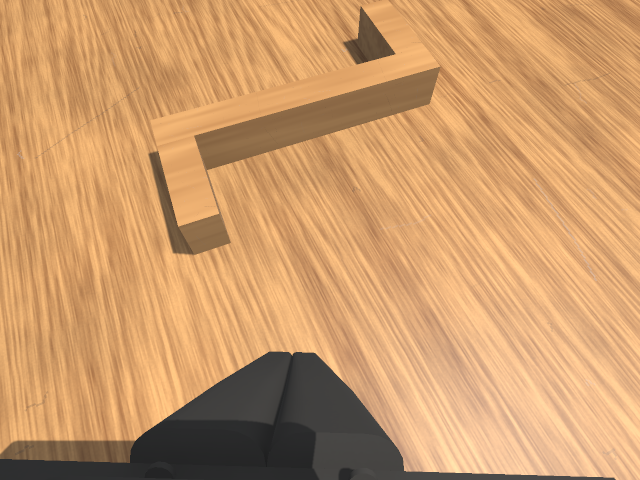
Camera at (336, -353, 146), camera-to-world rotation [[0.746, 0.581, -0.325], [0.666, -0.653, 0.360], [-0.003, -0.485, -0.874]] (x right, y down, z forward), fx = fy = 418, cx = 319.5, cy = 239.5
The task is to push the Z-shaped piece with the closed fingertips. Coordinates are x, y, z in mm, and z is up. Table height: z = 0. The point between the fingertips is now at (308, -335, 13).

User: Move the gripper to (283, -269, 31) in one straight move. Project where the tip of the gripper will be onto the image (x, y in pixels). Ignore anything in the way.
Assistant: (366, 156)

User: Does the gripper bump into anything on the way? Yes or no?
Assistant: No

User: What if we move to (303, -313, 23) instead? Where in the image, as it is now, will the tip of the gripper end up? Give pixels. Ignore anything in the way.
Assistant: (326, 286)
